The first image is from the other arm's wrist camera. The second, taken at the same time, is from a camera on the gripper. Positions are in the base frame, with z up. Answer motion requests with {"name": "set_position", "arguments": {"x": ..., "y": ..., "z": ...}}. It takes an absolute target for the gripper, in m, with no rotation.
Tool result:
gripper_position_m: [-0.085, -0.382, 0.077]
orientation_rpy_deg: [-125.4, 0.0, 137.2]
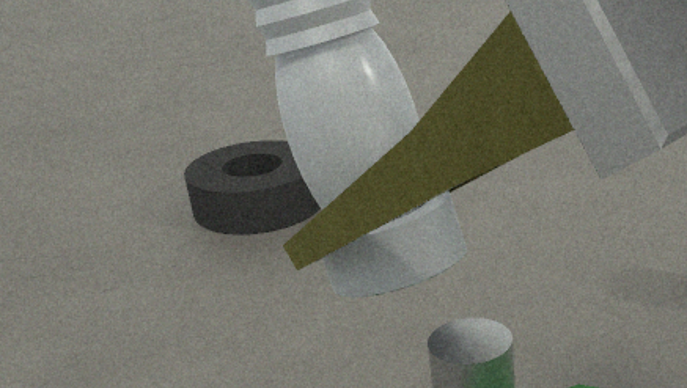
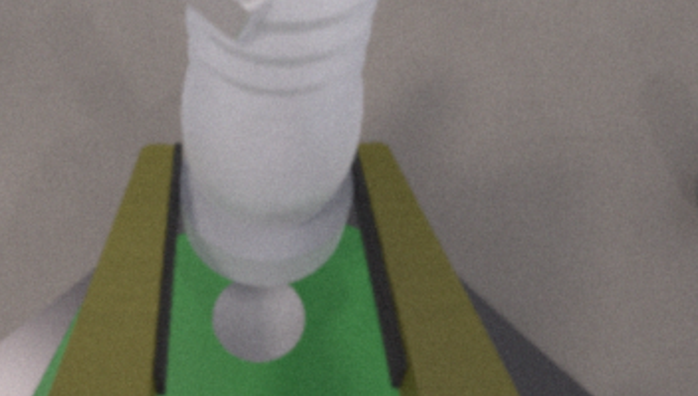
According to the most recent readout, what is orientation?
[-125.4, 0.0, 137.2]
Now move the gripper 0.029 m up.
{"name": "set_position", "arguments": {"x": -0.085, "y": -0.382, "z": 0.106}}
